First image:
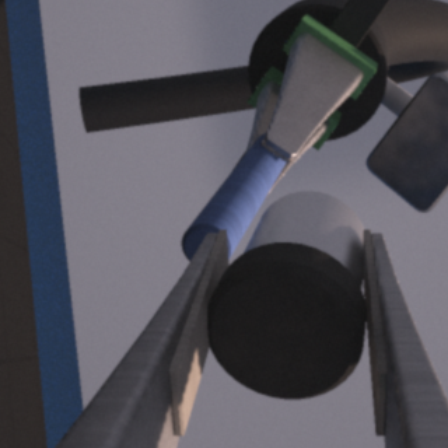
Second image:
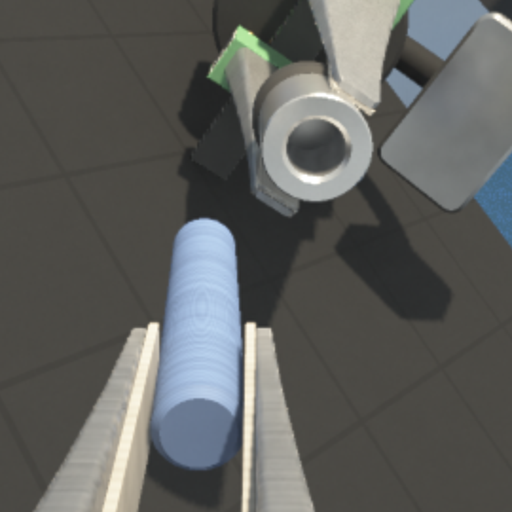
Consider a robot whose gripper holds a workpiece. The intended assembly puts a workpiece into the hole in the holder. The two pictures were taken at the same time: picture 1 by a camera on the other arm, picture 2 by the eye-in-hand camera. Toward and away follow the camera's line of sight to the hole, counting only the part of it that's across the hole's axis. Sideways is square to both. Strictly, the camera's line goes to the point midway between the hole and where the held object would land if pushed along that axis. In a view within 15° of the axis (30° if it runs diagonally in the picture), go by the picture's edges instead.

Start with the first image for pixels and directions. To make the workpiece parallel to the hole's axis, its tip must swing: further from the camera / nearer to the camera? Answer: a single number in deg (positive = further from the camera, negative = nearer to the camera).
-1.7
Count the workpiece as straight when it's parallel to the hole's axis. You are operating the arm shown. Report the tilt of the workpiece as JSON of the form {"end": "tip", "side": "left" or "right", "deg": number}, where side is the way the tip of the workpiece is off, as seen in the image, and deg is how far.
{"end": "tip", "side": "left", "deg": 1.6}
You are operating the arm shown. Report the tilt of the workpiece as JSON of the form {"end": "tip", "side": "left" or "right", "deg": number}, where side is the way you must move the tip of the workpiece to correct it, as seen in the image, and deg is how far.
{"end": "tip", "side": "right", "deg": 1.6}
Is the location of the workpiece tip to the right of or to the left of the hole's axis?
Left
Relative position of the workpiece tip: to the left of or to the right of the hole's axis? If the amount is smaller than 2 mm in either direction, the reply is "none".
Left
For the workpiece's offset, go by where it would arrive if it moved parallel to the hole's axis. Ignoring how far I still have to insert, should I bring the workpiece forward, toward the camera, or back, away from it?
I should bring it forward.
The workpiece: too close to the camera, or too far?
Too far
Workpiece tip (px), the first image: (204, 249)
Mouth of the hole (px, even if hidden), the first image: (311, 241)
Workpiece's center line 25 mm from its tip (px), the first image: (235, 203)
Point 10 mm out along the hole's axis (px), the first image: (317, 220)
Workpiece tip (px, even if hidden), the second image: (204, 246)
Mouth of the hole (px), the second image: (316, 149)
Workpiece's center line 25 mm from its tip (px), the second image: (202, 296)
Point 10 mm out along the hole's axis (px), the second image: (320, 162)
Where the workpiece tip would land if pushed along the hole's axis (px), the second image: (206, 226)
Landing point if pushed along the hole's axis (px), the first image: (188, 274)
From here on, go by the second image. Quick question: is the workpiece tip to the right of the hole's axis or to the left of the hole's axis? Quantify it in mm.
23.8 mm left
